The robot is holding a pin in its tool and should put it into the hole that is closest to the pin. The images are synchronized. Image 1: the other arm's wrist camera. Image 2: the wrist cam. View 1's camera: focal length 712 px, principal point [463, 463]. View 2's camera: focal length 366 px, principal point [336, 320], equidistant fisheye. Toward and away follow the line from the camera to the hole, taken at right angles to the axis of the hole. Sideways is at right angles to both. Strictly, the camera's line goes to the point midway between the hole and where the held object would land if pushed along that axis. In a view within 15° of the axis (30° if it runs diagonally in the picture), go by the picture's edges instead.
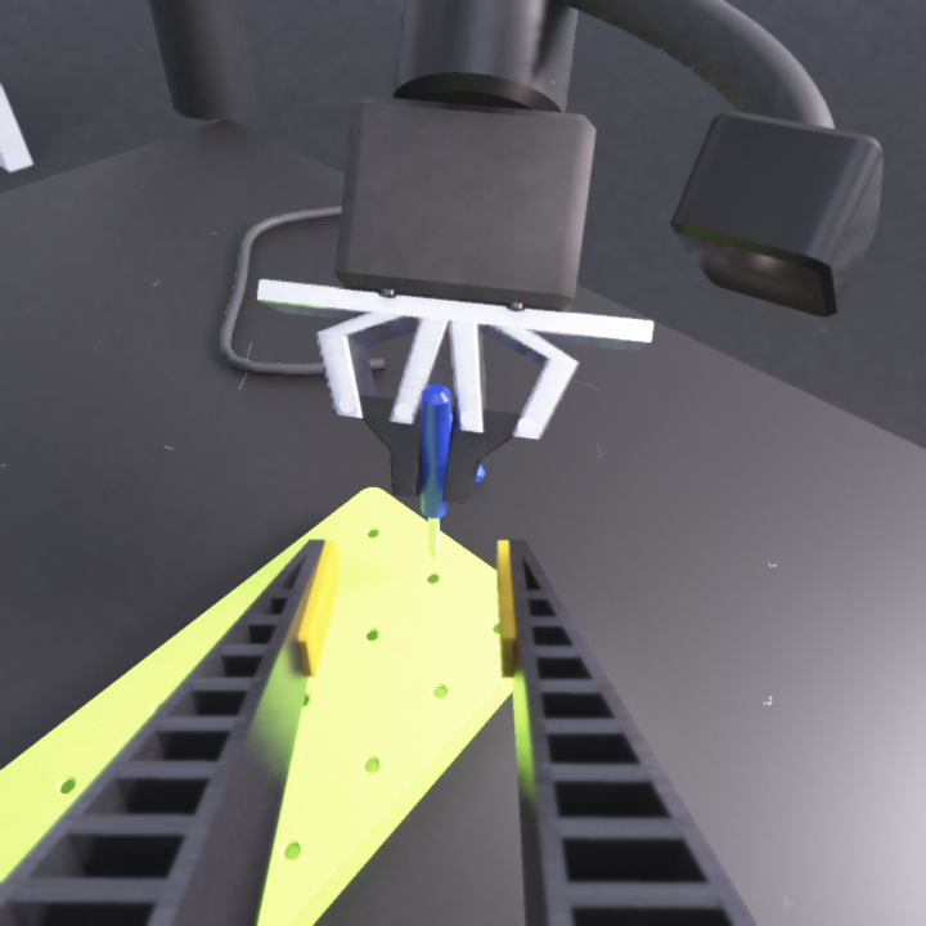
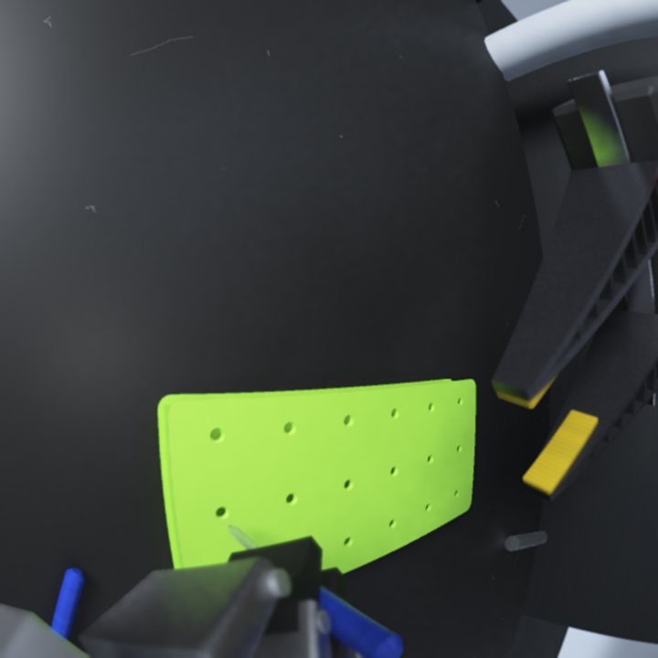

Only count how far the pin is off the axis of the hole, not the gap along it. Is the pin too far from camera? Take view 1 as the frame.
Yes
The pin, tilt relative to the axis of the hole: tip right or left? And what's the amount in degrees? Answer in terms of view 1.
0°
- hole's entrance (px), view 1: [432, 577]
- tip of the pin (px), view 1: [433, 559]
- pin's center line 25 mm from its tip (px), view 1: [434, 509]
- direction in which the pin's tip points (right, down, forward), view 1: [-0.04, 0.68, 0.73]
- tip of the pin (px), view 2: [228, 525]
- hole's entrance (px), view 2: [222, 513]
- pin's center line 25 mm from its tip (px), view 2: [265, 559]
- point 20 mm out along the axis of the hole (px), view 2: [247, 536]
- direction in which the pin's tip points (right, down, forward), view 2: [-0.62, 0.09, 0.78]
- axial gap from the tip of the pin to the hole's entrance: 8 mm
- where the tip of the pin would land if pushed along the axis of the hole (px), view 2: [219, 515]
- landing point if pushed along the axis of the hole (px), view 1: [432, 574]
